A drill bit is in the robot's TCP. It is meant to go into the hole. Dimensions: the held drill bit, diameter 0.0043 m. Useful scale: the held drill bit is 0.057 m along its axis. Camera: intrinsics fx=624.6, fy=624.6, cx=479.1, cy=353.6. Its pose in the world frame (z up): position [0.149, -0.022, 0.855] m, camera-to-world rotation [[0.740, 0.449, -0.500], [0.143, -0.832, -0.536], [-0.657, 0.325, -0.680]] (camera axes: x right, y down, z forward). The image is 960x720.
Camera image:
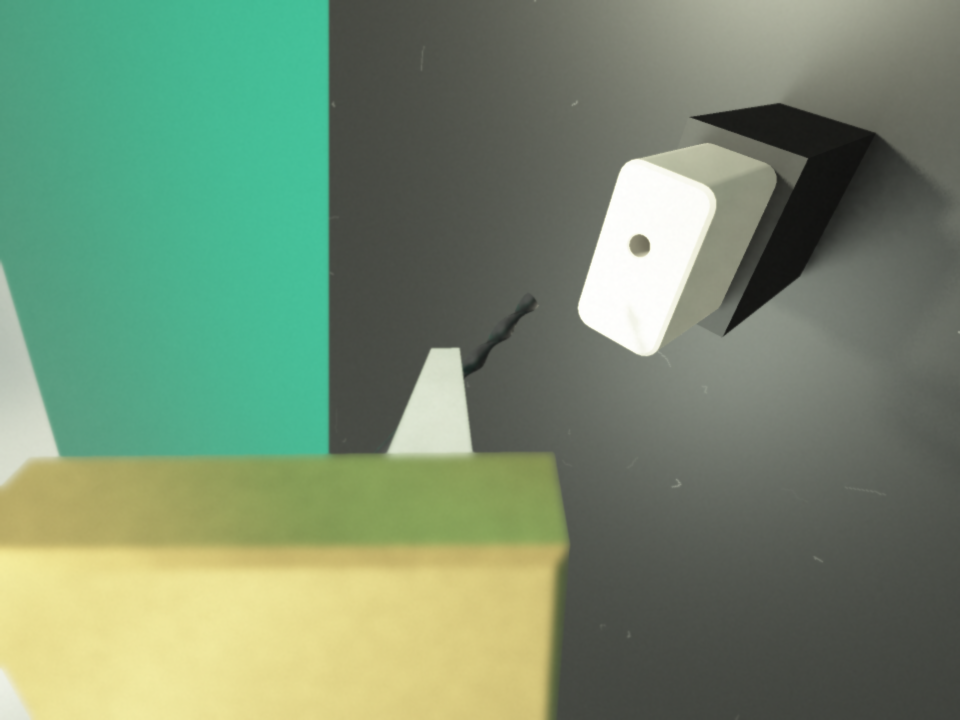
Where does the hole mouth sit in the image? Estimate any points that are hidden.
[638, 246]
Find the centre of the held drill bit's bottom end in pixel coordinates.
[532, 299]
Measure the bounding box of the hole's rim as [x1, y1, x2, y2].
[628, 234, 649, 257]
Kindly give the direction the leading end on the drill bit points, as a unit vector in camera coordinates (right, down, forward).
[0.61, -0.65, 0.46]
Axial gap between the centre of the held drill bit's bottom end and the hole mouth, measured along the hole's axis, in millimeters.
30 mm
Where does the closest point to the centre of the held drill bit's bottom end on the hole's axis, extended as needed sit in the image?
[574, 274]
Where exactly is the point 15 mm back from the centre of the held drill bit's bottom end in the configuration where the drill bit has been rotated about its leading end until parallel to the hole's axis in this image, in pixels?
[493, 317]
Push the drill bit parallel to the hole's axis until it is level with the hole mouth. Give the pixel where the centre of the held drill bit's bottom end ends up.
[598, 270]
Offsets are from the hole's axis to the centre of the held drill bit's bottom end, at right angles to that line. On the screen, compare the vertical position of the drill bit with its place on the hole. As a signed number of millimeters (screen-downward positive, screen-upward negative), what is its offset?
+2 mm
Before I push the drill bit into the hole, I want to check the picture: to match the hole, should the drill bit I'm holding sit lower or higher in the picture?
higher
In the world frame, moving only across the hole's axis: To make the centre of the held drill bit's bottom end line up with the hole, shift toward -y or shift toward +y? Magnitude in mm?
+y, 11 mm
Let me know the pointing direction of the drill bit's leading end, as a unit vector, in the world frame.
[-0.07, 0.38, -0.92]
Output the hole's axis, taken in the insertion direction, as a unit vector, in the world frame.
[0.00, 0.00, -1.00]
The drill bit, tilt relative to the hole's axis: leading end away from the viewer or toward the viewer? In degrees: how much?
Toward, 13°
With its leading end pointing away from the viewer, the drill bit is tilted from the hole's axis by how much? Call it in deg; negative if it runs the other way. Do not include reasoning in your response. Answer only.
-13
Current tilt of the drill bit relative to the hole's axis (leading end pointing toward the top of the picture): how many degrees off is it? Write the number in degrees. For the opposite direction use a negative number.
19
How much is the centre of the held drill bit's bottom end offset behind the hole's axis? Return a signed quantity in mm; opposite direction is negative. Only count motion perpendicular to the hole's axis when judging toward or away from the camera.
14
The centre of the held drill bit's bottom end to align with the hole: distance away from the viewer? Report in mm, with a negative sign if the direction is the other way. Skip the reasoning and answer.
-14
